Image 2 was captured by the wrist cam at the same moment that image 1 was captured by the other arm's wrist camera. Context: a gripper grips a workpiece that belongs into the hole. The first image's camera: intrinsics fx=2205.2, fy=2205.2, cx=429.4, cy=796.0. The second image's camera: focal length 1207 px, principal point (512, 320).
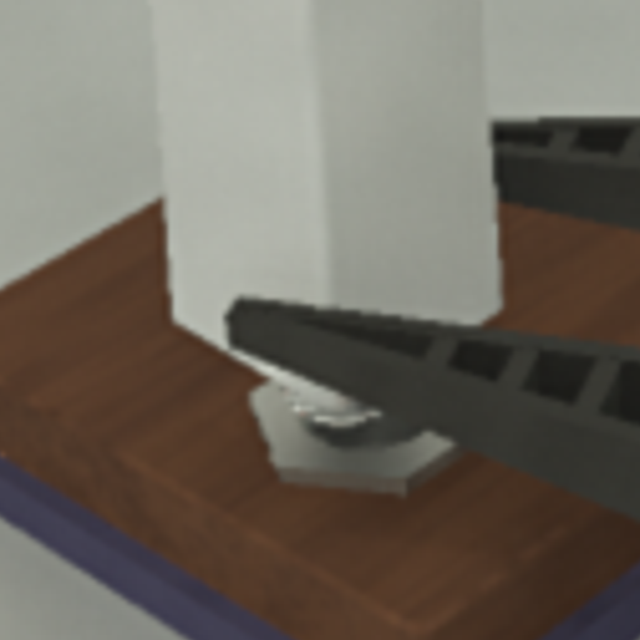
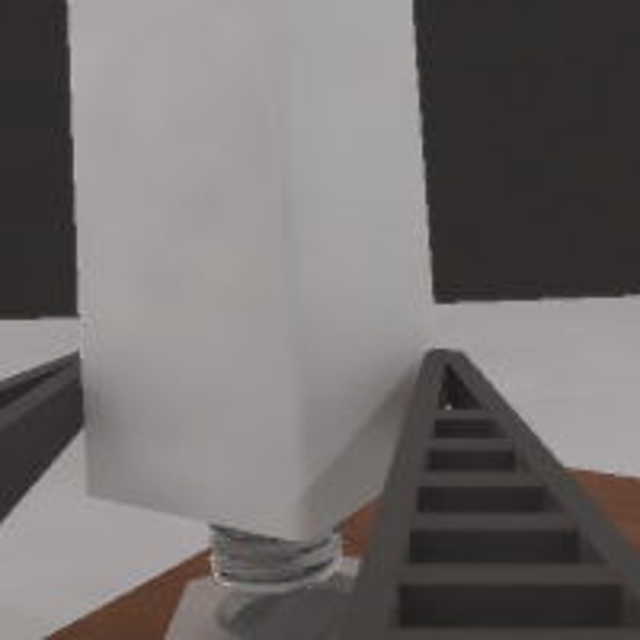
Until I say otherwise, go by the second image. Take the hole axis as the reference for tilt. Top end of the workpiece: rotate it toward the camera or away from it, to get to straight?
Away
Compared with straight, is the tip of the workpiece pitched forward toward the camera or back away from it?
The tip is pitched back away from the camera.
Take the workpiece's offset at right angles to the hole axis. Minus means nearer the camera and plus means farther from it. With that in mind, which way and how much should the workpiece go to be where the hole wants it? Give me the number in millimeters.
-3 mm
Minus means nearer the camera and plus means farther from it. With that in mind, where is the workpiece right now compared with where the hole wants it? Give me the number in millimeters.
+3 mm
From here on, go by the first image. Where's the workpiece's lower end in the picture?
(343, 390)
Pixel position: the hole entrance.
(371, 404)
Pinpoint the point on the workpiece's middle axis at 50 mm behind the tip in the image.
(318, 33)
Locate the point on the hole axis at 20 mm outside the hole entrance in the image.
(356, 275)
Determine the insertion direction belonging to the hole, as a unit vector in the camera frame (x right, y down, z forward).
[0.08, 0.69, 0.72]
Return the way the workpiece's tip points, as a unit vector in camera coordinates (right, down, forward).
[0.03, 0.69, 0.73]
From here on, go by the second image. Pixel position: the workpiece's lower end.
(278, 565)
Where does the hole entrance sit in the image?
(301, 605)
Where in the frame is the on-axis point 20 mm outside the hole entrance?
(294, 446)
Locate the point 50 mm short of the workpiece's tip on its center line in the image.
(255, 151)
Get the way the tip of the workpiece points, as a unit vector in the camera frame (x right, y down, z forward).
[0.00, 0.97, 0.25]
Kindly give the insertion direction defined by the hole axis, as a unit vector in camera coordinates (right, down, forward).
[0.00, 0.98, 0.21]
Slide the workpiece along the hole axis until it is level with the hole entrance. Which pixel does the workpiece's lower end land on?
(279, 597)
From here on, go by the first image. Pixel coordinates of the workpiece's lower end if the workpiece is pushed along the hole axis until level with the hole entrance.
(346, 415)
